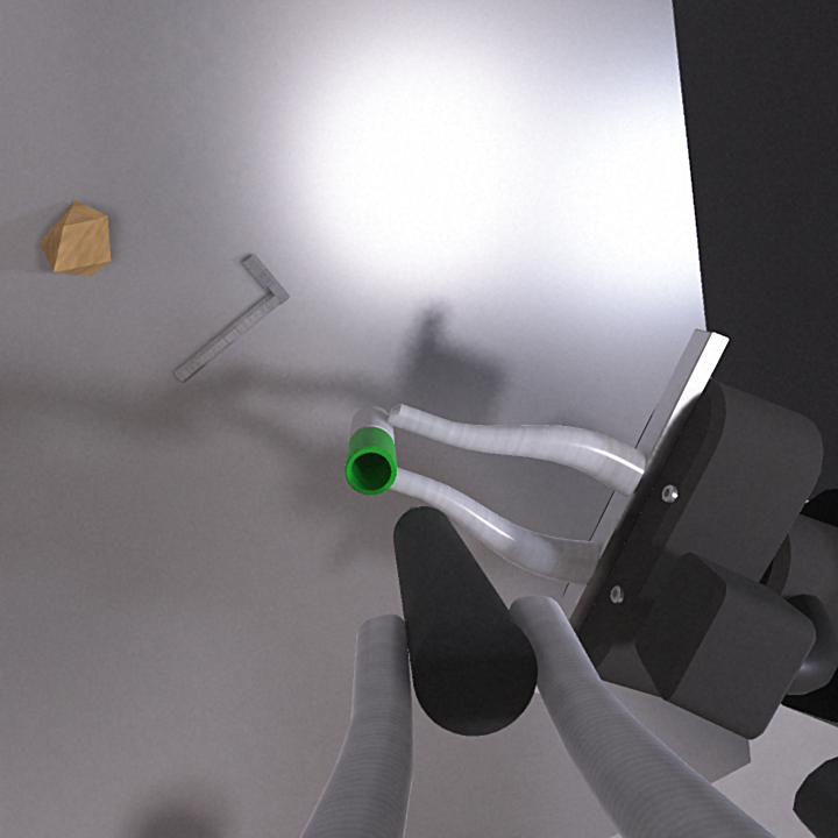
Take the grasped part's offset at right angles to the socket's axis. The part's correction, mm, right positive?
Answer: -11 mm

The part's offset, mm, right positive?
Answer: 11 mm

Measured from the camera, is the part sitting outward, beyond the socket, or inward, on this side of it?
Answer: Outward

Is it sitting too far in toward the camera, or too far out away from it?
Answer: Too far out away from it

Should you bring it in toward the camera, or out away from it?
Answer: In toward the camera

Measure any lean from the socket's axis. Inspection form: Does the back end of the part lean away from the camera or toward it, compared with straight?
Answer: The back end leans 14° toward the camera.

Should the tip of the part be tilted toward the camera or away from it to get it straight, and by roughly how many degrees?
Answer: Toward the camera, 14°

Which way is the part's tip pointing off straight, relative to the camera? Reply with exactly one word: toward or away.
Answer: away
